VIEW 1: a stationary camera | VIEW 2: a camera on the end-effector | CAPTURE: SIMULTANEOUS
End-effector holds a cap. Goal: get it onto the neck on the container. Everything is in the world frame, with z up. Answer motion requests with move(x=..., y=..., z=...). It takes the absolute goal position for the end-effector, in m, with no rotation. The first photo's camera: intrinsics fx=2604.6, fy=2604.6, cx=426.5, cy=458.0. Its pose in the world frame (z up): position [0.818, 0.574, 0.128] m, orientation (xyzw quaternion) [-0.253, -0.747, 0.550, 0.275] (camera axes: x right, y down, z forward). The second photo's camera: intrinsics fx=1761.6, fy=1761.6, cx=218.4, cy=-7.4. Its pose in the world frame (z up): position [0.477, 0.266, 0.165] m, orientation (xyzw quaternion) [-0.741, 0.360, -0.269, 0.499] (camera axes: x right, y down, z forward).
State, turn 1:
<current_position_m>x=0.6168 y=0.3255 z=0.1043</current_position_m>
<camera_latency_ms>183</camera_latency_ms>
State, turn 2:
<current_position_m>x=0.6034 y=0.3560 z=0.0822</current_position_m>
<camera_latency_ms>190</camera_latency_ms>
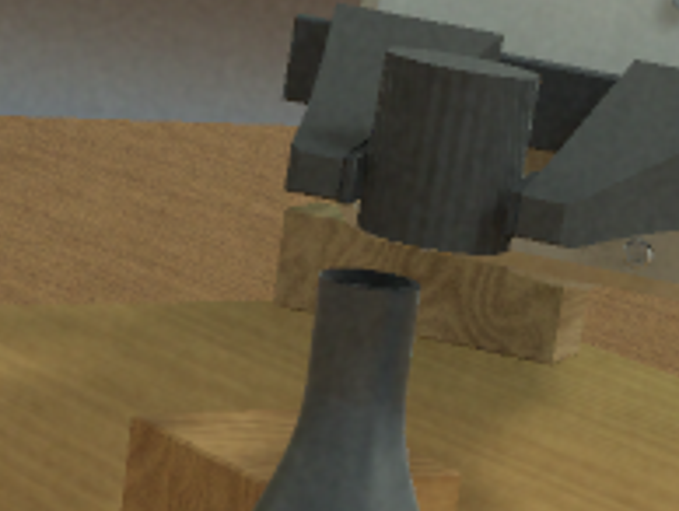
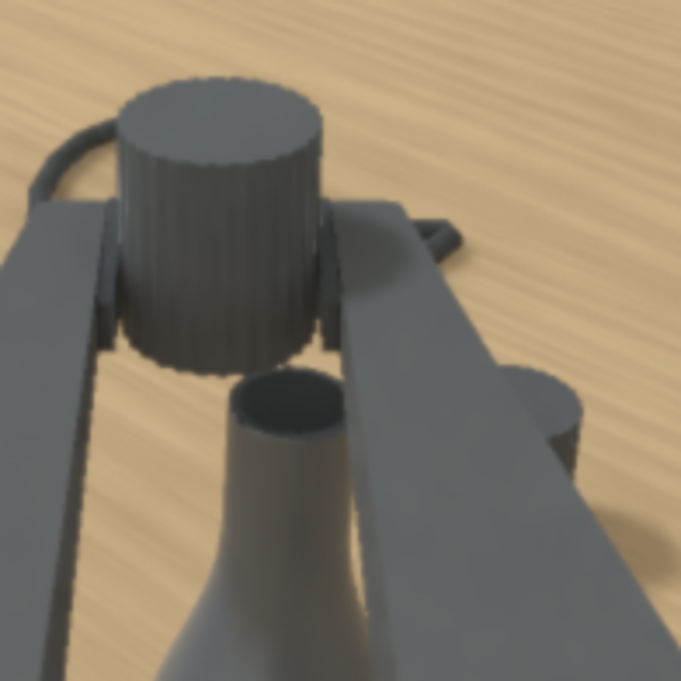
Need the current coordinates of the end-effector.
x=0.6034 y=0.3560 z=0.0822
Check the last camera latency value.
190 ms
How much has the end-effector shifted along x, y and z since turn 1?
x=-0.0134 y=0.0305 z=-0.0221
